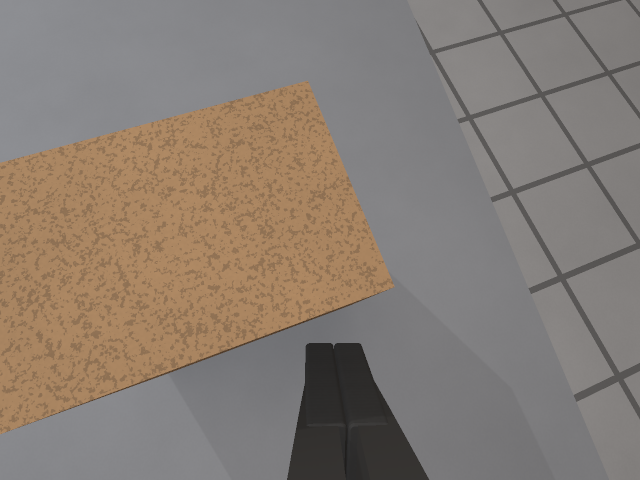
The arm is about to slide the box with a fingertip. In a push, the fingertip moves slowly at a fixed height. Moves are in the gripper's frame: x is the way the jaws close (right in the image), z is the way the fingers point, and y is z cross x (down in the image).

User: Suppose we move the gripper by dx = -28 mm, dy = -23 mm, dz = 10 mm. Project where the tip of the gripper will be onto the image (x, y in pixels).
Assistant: (260, 298)

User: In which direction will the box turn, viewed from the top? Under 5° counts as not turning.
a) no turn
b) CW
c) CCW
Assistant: a
